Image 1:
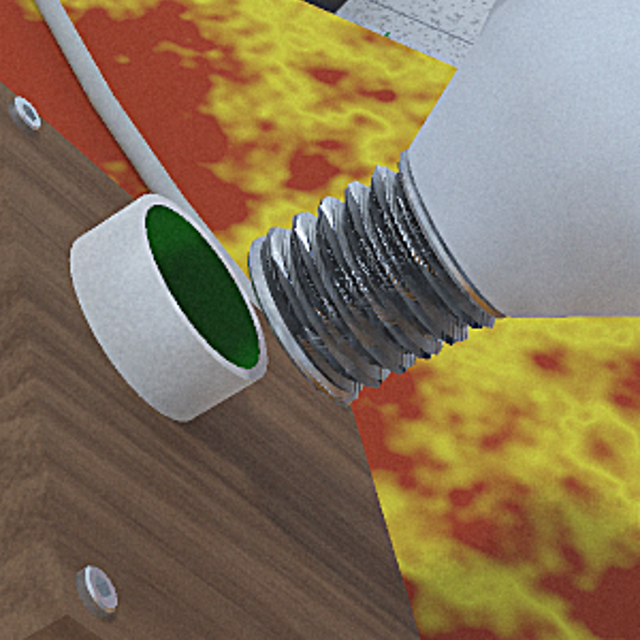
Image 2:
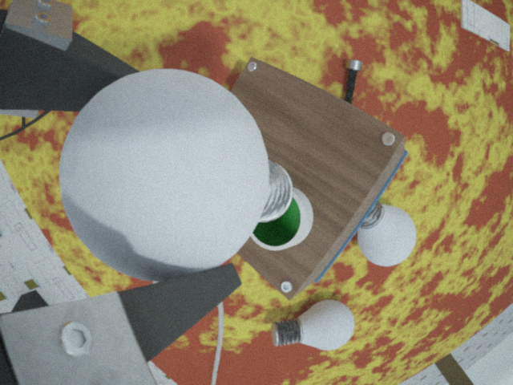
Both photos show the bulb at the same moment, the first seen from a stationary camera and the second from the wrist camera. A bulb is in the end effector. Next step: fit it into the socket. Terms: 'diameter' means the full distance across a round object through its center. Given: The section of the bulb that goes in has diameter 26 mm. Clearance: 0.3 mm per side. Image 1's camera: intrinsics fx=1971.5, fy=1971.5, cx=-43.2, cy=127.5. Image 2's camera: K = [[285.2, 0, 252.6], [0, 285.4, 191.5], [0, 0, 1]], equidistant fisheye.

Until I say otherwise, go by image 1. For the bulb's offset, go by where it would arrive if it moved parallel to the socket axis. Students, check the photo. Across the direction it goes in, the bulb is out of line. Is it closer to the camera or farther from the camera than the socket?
Closer
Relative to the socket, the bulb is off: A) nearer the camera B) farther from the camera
A
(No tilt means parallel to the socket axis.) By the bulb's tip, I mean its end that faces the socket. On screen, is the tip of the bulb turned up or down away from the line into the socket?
up
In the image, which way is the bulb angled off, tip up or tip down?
Tip up
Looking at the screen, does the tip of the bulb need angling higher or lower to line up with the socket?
Lower
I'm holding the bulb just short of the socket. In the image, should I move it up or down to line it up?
up
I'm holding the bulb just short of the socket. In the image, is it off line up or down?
down
